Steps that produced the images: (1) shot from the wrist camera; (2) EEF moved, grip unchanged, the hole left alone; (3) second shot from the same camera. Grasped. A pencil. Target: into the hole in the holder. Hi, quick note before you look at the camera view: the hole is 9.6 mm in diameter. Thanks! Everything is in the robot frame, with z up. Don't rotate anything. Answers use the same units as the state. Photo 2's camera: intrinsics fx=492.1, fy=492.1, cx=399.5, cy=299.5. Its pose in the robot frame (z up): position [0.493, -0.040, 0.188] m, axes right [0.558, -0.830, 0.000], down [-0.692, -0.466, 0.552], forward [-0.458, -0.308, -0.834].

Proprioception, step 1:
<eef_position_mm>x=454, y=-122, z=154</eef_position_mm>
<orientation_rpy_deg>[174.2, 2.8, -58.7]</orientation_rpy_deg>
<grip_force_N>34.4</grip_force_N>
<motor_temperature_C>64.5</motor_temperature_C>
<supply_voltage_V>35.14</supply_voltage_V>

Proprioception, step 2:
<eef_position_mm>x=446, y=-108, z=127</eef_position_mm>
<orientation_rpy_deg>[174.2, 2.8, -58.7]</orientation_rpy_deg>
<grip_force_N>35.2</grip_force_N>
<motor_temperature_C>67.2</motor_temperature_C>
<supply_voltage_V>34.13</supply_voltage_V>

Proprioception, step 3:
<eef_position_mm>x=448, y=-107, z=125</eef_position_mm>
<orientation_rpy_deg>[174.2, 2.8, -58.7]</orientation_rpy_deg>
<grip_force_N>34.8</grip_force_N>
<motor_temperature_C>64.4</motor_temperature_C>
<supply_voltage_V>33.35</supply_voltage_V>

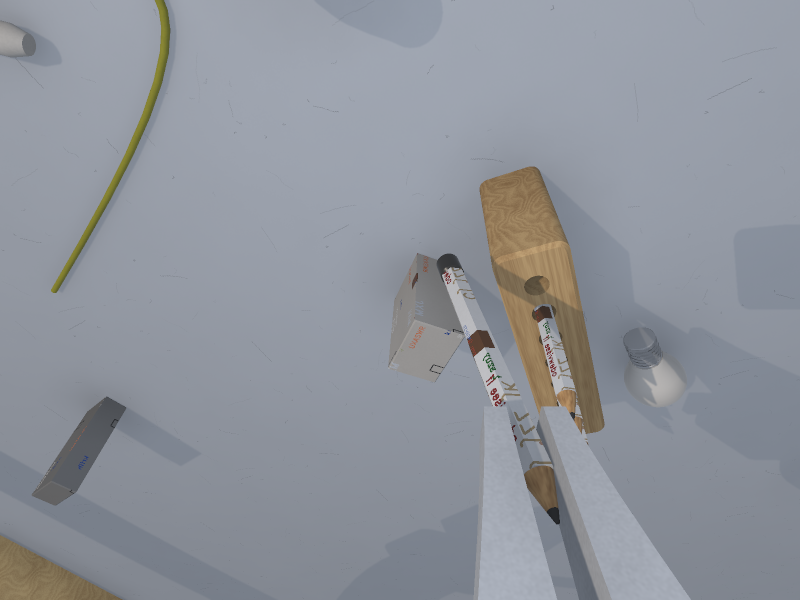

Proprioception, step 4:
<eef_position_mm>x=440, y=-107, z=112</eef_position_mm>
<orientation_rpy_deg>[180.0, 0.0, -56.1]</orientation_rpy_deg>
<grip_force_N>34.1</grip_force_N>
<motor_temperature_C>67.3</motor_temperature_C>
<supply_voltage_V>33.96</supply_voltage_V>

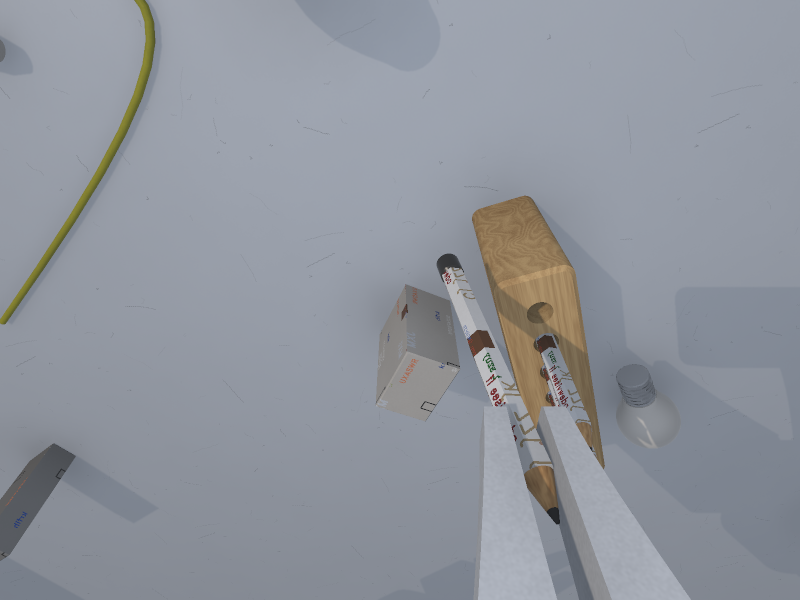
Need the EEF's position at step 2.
x=446, y=-108, z=127
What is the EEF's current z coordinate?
112 mm
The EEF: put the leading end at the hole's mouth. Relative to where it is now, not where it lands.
x=2, y=-41, z=-1
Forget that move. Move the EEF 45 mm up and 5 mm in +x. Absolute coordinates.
x=445, y=-107, z=157
